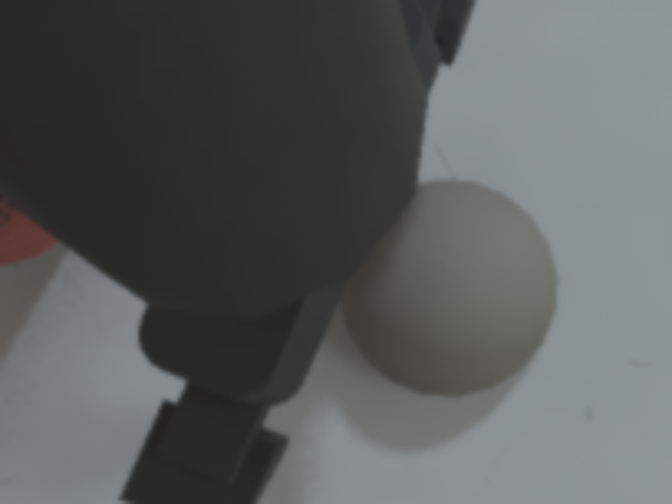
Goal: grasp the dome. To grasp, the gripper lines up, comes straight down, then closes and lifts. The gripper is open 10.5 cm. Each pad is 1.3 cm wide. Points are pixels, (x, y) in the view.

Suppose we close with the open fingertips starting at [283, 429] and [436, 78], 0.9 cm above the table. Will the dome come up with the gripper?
No
